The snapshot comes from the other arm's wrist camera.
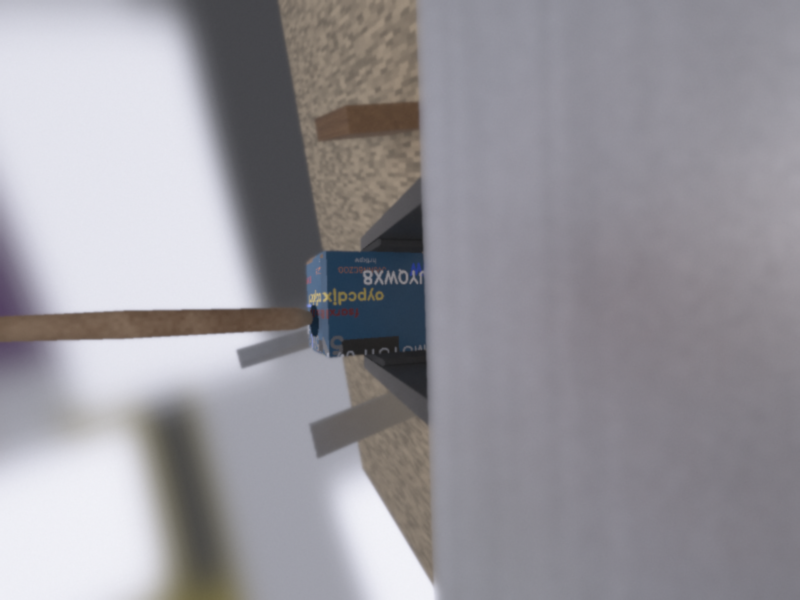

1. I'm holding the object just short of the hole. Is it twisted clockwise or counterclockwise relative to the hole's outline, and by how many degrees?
Counterclockwise, 6 degrees.
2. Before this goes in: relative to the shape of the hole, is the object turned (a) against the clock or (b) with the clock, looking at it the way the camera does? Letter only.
a
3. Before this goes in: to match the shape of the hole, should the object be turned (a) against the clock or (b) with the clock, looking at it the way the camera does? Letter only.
b
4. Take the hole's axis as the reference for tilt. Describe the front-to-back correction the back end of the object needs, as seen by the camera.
Leaning away from the camera
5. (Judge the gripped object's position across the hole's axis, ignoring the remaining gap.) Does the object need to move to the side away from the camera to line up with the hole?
Yes
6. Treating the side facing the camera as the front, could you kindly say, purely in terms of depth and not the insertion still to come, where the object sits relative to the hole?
In front of it
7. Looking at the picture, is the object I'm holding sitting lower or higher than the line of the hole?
higher
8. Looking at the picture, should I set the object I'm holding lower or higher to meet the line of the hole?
lower
